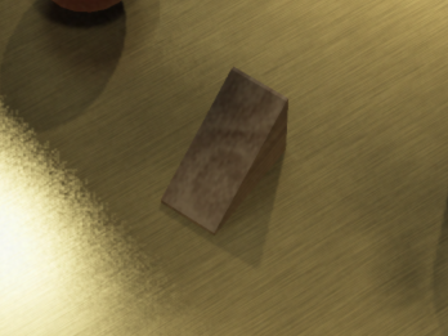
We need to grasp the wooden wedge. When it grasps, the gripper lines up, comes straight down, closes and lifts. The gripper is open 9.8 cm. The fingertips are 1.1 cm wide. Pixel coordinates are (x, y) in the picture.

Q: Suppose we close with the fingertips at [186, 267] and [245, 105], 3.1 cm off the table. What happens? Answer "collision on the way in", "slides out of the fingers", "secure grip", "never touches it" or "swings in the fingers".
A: collision on the way in
